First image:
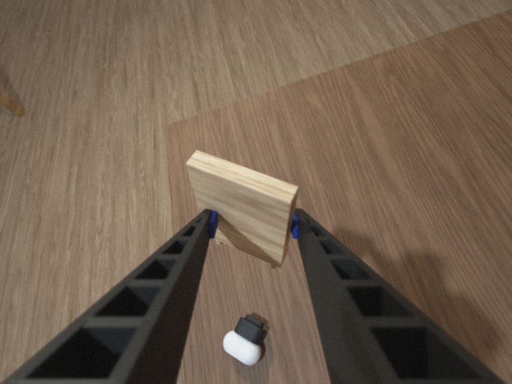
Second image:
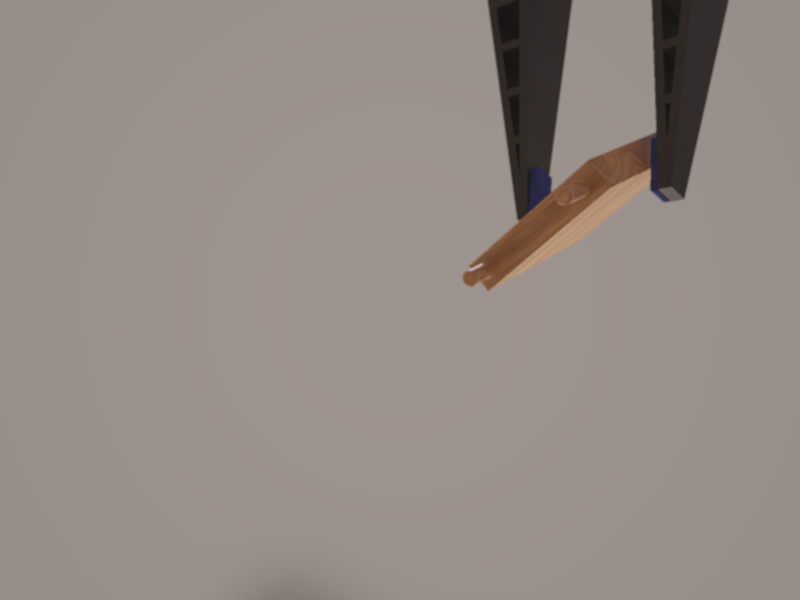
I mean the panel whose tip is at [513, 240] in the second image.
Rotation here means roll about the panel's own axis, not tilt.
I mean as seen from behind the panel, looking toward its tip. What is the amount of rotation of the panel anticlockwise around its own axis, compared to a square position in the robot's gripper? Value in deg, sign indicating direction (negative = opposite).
-26
